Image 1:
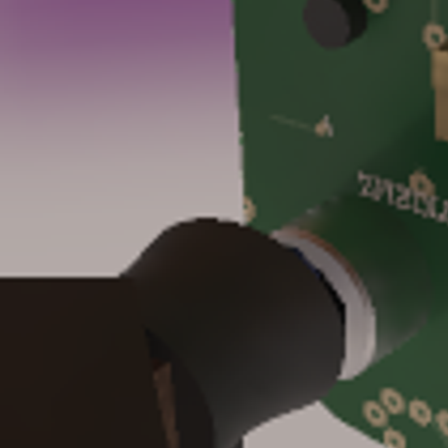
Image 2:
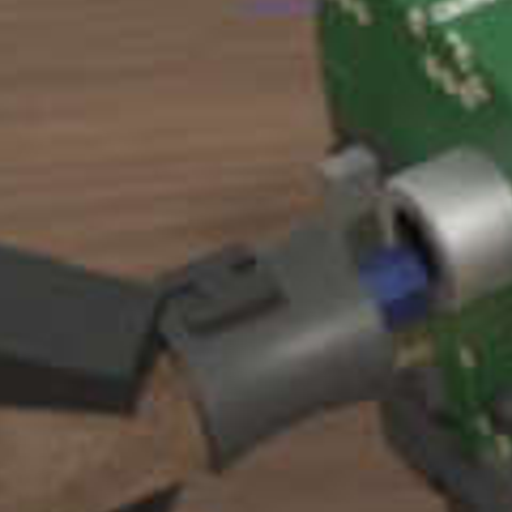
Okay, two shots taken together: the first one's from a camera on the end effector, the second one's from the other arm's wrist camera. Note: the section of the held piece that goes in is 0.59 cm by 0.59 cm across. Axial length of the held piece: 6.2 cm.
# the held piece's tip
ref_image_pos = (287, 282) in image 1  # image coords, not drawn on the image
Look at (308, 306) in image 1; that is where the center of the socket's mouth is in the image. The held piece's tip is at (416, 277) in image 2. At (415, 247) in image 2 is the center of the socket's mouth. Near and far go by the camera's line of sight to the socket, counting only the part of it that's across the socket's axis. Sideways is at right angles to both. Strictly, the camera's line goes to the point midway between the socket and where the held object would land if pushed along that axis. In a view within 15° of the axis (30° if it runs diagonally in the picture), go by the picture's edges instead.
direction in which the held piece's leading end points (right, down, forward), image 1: [0.63, -0.21, 0.74]
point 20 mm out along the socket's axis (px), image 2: (186, 353)
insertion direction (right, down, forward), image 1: [0.70, -0.24, 0.67]
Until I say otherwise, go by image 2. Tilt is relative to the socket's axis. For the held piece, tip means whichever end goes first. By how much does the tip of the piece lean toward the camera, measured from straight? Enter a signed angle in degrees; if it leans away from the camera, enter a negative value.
6°
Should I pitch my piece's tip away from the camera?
Yes.
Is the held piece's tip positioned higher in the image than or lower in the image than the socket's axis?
lower
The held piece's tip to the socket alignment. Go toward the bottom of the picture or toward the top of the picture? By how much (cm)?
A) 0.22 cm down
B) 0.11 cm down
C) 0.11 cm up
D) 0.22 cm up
D
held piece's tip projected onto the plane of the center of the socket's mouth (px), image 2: (425, 273)
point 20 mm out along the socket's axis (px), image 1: (113, 431)
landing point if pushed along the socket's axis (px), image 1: (294, 277)
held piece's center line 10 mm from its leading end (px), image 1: (203, 338)
